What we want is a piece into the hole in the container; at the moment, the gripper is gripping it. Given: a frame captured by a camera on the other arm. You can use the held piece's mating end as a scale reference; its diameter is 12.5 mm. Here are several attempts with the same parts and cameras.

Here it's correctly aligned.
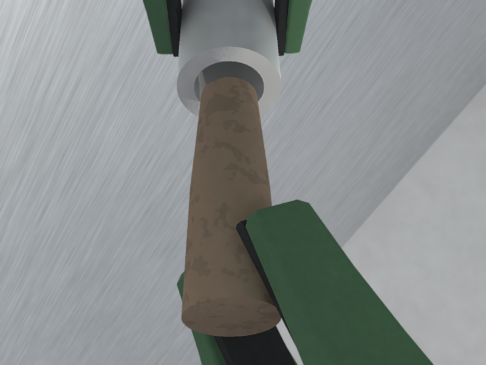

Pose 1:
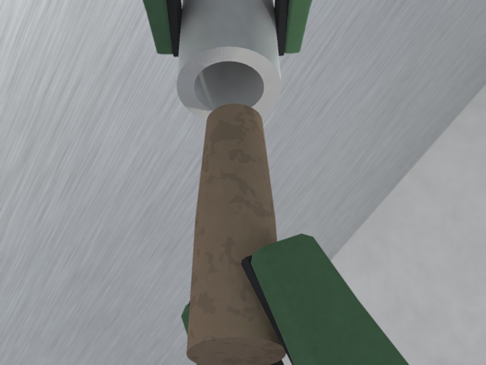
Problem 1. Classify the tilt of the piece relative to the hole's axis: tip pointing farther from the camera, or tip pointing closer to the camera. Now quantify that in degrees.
1° closer

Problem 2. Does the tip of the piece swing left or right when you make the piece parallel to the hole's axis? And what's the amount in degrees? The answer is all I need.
0°

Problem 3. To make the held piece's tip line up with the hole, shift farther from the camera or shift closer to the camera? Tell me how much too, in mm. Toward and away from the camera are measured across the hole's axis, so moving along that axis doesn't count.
2.6 mm closer

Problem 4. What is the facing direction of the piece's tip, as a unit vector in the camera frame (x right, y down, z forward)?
[-0.02, -0.81, 0.58]

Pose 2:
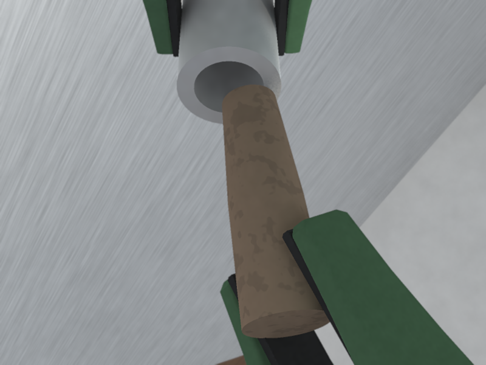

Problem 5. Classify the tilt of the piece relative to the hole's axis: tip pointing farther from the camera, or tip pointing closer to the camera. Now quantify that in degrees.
6° closer

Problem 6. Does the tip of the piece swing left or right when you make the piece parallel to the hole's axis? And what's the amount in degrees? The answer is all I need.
6° right

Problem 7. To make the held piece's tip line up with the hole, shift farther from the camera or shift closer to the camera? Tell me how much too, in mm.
2.4 mm closer

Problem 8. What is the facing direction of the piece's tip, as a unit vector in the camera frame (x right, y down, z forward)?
[-0.13, -0.85, 0.51]

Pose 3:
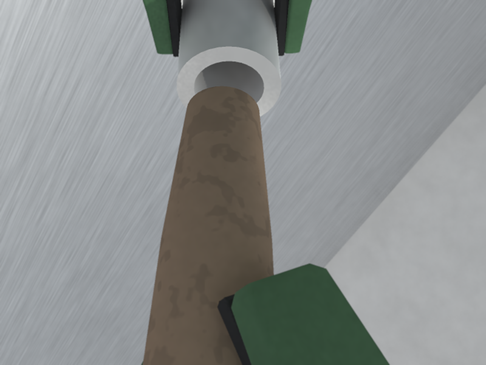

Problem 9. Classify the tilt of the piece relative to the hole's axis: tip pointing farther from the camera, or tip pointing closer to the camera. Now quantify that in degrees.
1° farther

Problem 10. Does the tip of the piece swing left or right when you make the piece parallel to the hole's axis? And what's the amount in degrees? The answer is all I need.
2° left

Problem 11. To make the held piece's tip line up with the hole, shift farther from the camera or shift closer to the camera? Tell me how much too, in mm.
14.3 mm farther

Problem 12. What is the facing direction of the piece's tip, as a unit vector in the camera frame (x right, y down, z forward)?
[0.01, -0.79, 0.62]

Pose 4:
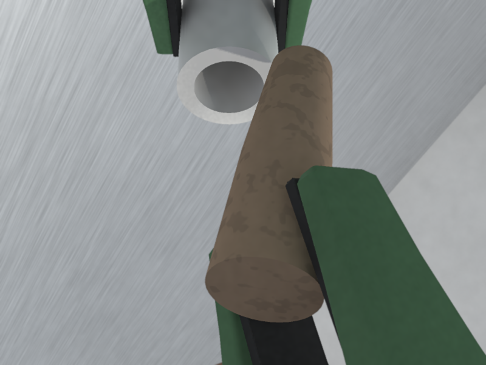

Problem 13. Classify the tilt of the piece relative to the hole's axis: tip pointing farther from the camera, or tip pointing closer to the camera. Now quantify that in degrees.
7° farther

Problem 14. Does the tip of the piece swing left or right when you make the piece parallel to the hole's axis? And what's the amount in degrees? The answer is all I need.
11° left

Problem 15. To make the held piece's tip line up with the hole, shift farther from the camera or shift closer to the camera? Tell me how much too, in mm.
7.8 mm farther

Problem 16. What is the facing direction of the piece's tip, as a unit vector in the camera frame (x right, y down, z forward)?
[0.17, -0.73, 0.66]

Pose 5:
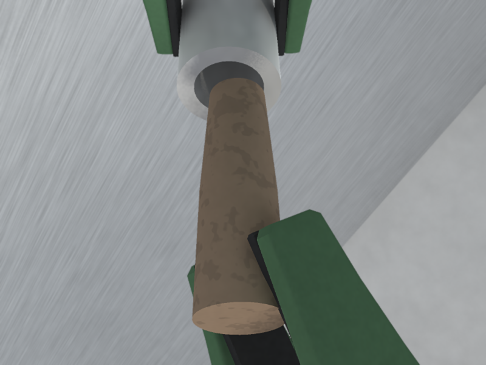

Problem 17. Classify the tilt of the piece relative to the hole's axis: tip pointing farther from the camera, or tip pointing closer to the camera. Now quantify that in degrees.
3° closer

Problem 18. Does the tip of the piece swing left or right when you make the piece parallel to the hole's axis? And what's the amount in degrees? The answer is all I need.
0°

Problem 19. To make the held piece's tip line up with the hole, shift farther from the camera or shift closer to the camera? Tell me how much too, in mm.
0.9 mm closer

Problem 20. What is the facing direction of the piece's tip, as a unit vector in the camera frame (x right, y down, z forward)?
[-0.02, -0.83, 0.55]

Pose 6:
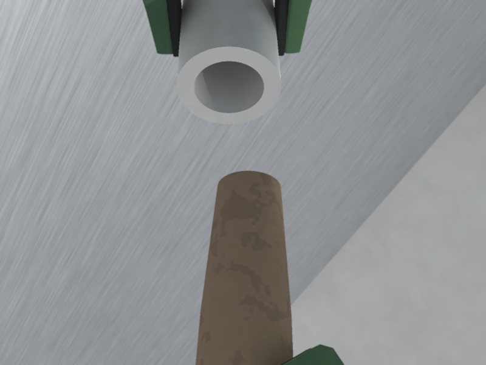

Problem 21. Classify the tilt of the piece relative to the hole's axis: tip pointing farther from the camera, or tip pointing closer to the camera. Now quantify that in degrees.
4° closer

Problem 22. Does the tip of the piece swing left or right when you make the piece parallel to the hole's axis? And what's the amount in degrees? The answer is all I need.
3° left

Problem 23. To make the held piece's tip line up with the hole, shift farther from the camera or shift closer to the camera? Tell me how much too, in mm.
0.6 mm closer

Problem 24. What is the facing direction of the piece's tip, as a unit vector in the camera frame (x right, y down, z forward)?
[0.03, -0.85, 0.53]

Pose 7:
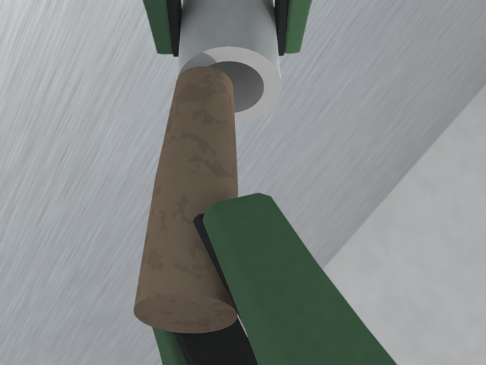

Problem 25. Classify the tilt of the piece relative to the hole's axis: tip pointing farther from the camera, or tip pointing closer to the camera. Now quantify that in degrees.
1° closer

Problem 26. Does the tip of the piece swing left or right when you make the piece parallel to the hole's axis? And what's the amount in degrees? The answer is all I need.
2° left

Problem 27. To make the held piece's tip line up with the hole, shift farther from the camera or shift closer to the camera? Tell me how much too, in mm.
2.6 mm farther

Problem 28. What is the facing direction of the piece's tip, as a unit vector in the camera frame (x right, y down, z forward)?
[0.02, -0.81, 0.58]
